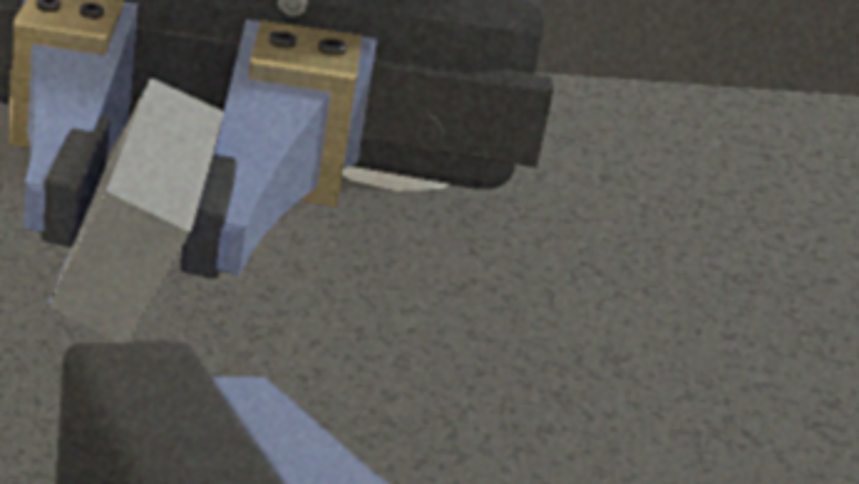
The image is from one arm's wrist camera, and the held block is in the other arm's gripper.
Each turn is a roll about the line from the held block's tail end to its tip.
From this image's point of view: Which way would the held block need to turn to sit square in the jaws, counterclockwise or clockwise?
counterclockwise
